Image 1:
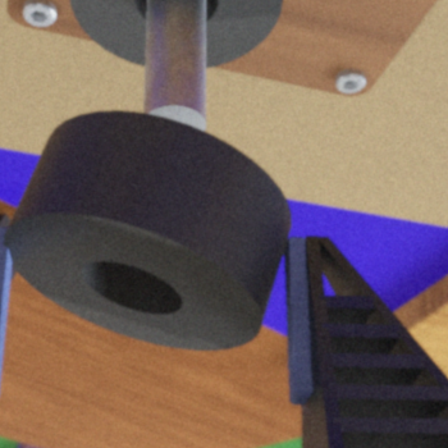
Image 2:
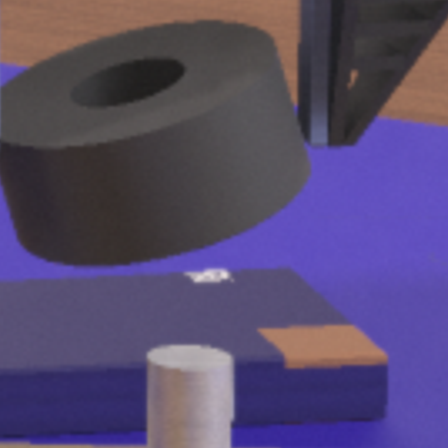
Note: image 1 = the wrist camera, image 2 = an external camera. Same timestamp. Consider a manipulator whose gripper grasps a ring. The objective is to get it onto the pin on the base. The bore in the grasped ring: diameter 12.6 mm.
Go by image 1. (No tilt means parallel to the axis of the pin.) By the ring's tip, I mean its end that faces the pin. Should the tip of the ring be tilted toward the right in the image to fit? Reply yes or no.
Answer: no
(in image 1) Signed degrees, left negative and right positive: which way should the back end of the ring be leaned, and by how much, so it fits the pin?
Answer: +17°
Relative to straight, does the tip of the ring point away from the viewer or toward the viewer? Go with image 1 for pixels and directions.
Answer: toward
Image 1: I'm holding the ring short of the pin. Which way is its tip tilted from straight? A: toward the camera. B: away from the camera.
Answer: A
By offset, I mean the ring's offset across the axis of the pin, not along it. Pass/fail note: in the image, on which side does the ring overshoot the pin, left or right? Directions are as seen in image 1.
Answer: Left
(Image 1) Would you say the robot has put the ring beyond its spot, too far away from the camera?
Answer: No
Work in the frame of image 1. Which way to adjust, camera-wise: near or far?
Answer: Far.
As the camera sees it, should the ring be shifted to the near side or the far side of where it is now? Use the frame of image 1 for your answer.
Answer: the far side
